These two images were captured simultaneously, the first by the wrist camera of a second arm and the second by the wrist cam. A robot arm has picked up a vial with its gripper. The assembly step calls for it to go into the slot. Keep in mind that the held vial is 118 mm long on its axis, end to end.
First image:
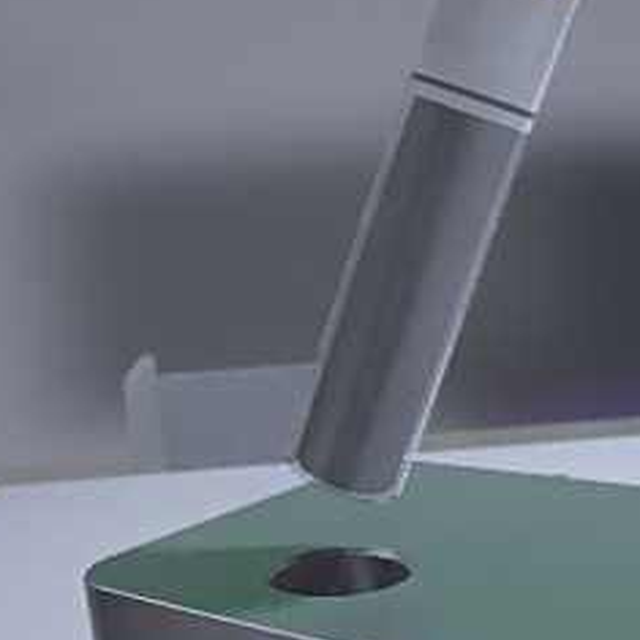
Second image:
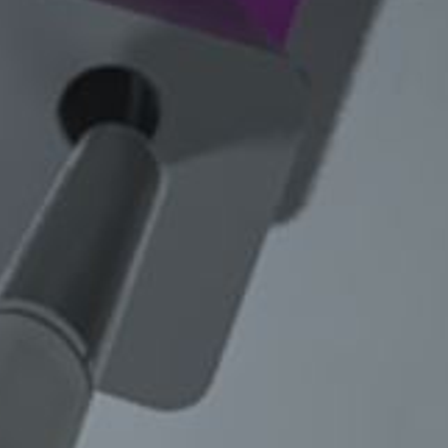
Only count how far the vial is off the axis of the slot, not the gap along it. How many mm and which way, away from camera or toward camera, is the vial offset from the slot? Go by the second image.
4.1 mm away from the camera.
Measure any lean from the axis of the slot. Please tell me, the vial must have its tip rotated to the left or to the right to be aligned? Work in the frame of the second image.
To the left.
